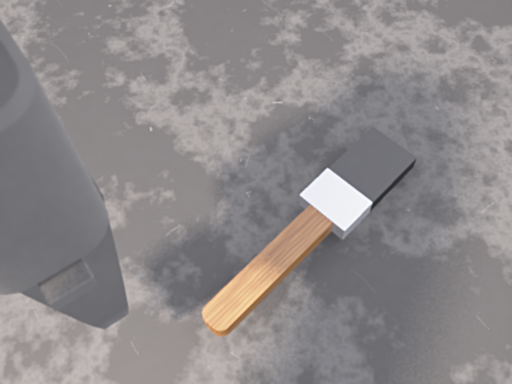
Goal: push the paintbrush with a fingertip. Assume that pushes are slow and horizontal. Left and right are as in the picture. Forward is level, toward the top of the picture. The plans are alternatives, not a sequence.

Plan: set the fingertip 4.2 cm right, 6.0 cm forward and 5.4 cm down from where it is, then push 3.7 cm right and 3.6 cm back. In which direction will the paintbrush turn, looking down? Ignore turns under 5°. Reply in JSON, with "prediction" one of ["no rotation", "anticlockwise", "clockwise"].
{"prediction": "anticlockwise"}

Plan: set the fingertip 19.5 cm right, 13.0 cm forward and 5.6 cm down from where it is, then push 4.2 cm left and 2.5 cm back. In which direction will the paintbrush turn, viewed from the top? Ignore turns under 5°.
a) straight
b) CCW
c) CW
a

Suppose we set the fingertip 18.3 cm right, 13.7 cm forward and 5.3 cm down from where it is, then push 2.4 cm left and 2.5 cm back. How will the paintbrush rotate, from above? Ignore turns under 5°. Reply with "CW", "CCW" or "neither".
neither

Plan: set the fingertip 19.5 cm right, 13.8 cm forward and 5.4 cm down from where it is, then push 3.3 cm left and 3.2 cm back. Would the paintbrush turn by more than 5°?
No

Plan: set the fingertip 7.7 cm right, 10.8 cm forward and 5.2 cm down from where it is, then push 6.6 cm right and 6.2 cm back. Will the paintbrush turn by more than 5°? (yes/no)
yes

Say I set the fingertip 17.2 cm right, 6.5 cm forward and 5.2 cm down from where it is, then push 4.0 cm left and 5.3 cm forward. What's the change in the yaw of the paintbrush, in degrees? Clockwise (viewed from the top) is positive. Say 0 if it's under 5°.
-22

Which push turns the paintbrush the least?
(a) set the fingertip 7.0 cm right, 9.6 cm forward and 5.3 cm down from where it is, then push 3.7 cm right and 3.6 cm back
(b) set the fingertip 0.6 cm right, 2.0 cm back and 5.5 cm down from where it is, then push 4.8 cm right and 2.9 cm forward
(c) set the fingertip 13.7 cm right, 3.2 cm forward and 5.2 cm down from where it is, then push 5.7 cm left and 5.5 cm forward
(b)

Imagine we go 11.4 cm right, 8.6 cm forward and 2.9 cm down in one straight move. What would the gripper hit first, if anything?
Nothing

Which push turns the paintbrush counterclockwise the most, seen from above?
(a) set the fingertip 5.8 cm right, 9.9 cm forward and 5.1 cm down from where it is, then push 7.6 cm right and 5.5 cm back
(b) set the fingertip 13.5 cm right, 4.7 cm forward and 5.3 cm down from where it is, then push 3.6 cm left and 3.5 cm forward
(a)

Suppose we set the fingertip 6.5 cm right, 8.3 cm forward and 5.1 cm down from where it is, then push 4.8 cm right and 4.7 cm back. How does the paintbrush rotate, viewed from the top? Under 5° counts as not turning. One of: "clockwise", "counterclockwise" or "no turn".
counterclockwise

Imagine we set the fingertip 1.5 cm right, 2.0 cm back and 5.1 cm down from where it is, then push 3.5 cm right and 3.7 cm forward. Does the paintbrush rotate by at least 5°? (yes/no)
no

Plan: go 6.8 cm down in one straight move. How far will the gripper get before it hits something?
About 6.0 cm
